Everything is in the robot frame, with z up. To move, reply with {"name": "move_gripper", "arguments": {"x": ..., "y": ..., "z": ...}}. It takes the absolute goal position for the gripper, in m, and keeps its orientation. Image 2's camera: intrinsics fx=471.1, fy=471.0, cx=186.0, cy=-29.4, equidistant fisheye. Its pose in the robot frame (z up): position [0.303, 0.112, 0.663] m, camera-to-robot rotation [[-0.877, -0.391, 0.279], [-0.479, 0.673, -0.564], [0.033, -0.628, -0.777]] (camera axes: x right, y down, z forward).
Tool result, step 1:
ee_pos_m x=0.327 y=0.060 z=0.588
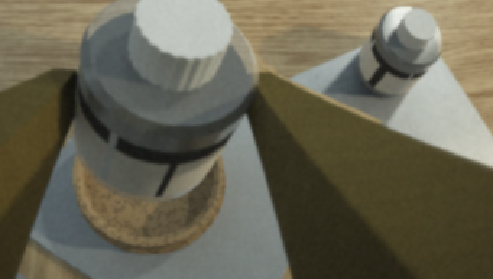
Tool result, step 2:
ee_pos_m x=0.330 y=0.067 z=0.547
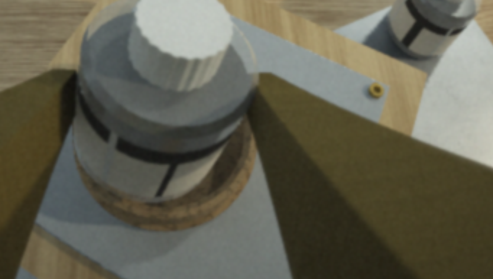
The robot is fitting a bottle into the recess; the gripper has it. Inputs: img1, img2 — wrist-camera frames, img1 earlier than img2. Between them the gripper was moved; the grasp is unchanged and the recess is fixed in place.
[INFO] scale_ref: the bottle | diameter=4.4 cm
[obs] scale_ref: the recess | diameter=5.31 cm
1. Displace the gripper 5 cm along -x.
{"name": "move_gripper", "arguments": {"x": 0.280, "y": 0.067, "z": 0.547}}

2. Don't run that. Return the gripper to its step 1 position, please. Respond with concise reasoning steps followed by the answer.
Now at x=0.330 y=0.067 z=0.547
Move by x=-0.003 y=-0.007 z=0.041
x: 0.330 - 0.003 = 0.327
y: 0.067 - 0.007 = 0.060
z: 0.547 + 0.041 = 0.588
So: {"name": "move_gripper", "arguments": {"x": 0.327, "y": 0.060, "z": 0.588}}
